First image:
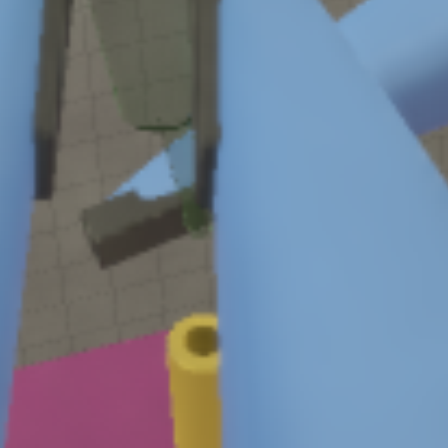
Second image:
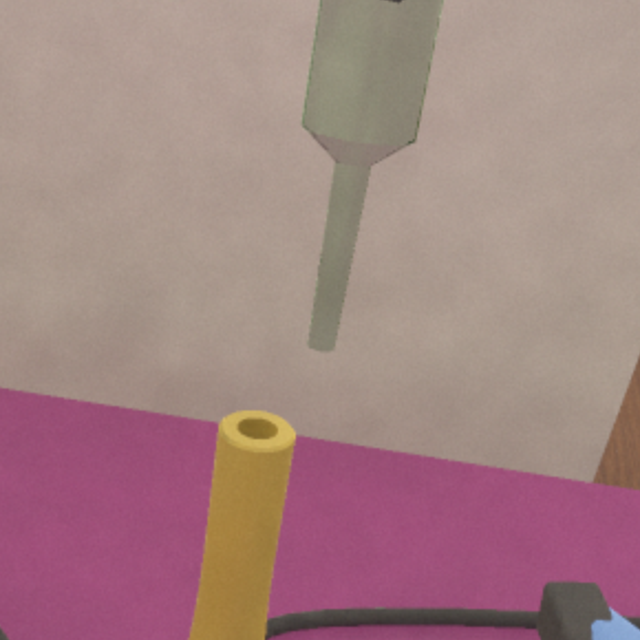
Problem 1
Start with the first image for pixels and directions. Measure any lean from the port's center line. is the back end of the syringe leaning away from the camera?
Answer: no
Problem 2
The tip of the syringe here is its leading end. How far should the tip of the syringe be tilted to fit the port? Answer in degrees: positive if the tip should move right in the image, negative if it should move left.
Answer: -7.4°
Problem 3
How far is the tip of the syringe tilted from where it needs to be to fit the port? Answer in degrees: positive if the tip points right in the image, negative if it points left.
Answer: +7.4°
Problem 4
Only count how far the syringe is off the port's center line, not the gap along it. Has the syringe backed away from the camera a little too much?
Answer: Yes
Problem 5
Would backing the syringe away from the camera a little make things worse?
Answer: Yes
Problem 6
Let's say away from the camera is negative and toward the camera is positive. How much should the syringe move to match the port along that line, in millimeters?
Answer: +6.2 mm
